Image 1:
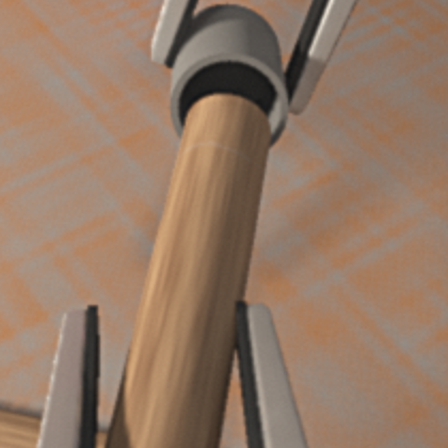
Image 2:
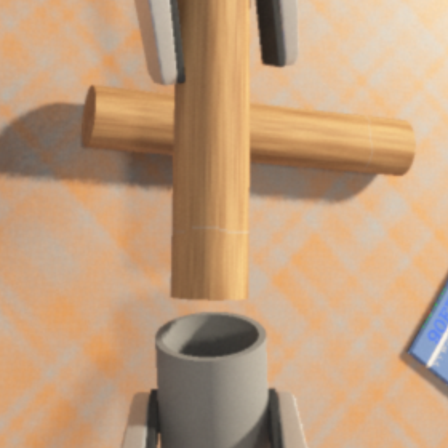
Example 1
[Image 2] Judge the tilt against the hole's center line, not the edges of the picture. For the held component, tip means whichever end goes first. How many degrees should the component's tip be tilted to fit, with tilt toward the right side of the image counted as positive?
2.8°

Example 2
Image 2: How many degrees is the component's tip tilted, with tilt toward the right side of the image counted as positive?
-2.8°

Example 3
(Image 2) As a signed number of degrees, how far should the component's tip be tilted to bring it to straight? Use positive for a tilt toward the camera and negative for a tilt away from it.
-18.8°

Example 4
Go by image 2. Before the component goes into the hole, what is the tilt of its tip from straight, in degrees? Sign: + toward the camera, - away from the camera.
+18.8°
